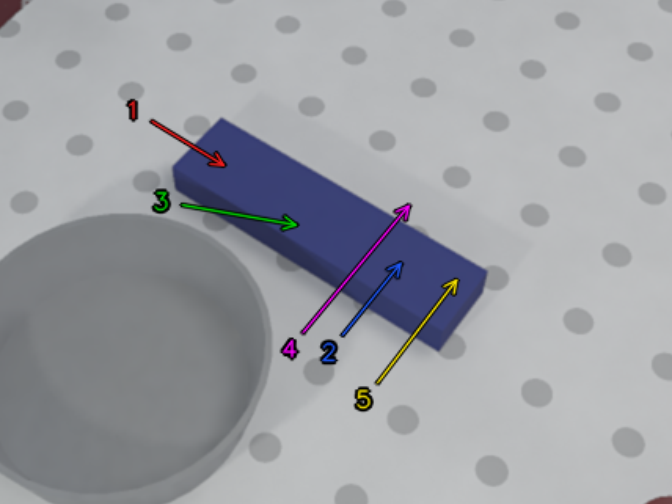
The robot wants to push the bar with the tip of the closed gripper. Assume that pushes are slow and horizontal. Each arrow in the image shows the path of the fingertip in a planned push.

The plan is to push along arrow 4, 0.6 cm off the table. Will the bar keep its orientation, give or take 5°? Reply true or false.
false
